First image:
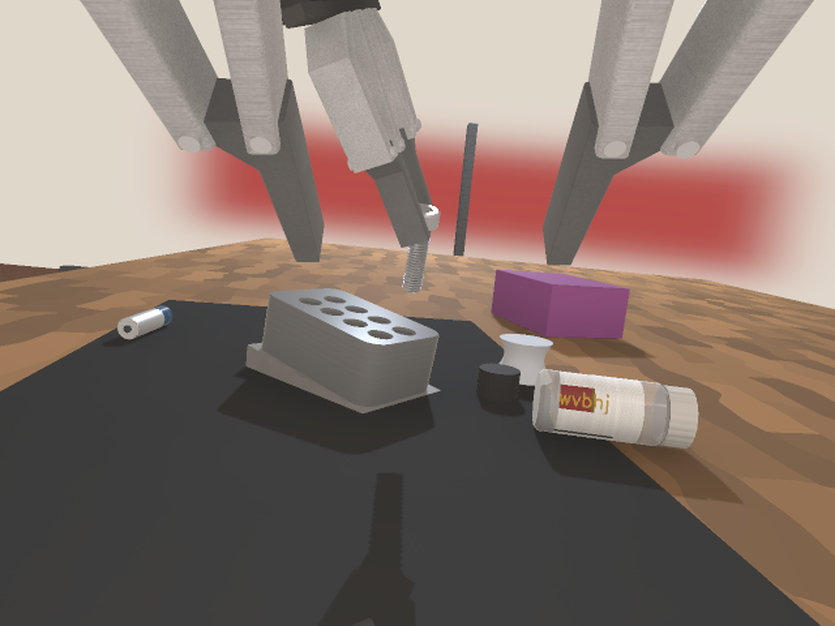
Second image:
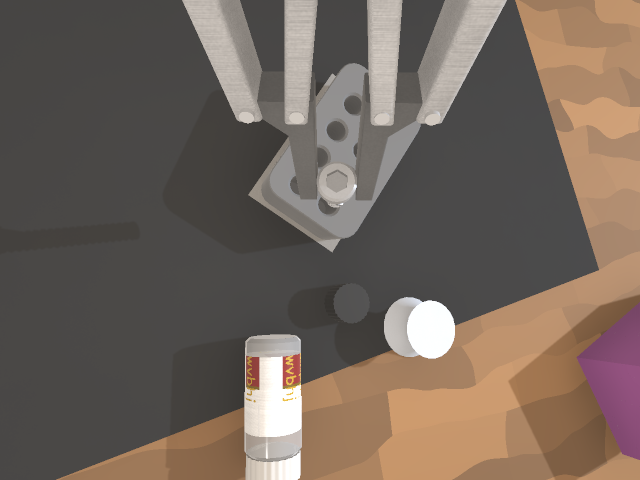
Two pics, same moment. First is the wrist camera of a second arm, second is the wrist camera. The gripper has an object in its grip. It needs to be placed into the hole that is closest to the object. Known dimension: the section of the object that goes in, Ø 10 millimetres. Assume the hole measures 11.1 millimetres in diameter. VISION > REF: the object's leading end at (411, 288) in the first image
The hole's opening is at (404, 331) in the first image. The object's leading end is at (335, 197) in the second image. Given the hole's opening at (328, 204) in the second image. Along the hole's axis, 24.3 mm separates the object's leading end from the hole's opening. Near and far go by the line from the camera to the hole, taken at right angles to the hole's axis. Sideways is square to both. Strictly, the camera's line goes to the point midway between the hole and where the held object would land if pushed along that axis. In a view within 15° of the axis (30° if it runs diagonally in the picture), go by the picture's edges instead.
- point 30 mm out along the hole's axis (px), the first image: (415, 277)
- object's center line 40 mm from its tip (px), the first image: (423, 217)
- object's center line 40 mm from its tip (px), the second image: (336, 183)
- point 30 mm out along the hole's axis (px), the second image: (346, 197)
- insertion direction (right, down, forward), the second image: [-0.27, 0.04, 0.96]
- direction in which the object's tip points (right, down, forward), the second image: [0.01, 0.05, 1.00]
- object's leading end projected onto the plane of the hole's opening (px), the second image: (322, 203)
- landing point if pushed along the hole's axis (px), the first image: (402, 332)
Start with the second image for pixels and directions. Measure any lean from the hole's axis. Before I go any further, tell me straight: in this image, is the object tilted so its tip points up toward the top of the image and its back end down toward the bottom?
No
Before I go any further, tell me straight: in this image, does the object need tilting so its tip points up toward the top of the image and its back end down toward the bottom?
Yes
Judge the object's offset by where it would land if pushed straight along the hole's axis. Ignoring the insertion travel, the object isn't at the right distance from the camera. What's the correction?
Move it farther from the camera.
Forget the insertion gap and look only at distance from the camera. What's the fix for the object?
Move it away from the camera.
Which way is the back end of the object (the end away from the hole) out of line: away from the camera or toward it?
Toward it
